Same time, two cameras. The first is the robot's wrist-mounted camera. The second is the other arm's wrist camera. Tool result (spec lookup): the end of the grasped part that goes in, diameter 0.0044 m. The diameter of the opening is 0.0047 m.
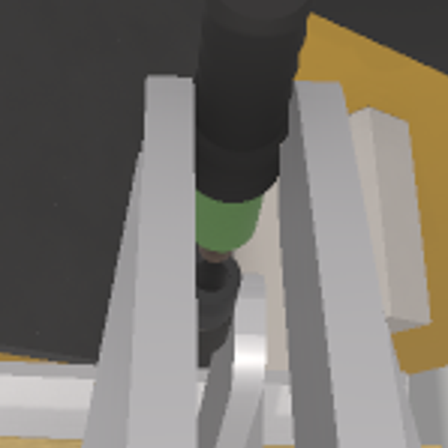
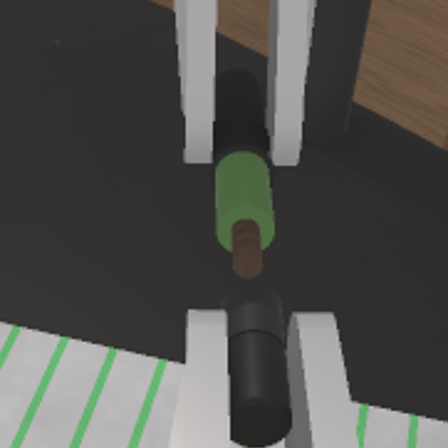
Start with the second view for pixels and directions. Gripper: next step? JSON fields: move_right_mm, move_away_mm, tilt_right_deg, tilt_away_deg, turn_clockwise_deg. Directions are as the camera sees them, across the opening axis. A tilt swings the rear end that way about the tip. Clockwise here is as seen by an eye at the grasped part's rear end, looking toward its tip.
{"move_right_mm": 0.0, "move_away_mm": -0.1, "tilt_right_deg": 0, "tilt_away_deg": 0, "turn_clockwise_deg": 0}
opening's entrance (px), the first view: x=210, y=275
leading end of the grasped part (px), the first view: x=215, y=247
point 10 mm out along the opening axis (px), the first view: x=215, y=247
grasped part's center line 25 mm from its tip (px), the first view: x=230, y=162
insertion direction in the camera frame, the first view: [-0.01, 0.50, 0.87]
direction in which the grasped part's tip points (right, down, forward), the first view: [-0.01, 0.50, 0.87]
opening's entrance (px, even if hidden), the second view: x=250, y=306
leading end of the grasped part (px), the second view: x=247, y=266
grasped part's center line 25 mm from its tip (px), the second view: x=242, y=179
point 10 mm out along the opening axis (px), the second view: x=247, y=264
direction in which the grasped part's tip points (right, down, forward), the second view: [-0.03, 0.60, -0.80]
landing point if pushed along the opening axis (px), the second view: x=250, y=307
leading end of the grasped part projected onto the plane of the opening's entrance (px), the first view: x=210, y=274
